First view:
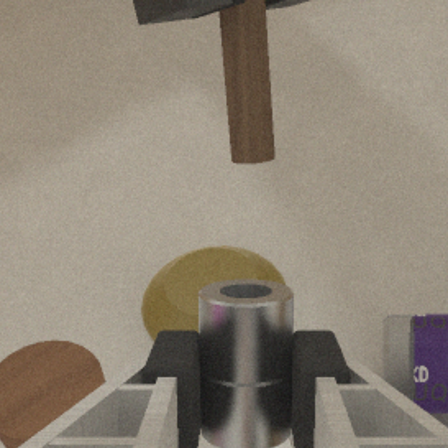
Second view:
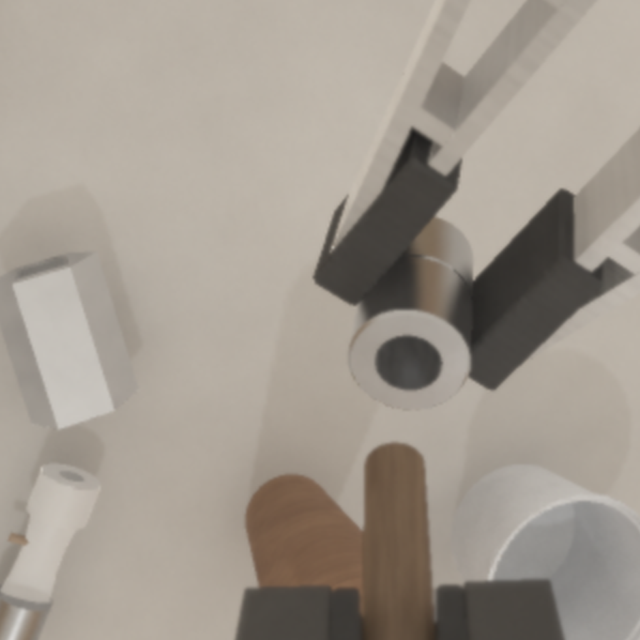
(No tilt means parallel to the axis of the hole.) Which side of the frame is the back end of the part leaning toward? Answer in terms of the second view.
Right
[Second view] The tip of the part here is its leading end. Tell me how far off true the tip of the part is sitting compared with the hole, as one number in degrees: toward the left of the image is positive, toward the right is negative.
6°
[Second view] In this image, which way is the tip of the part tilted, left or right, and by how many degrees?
Left, 6 degrees
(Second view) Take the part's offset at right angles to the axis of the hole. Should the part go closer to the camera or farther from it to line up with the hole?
Farther
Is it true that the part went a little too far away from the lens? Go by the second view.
No
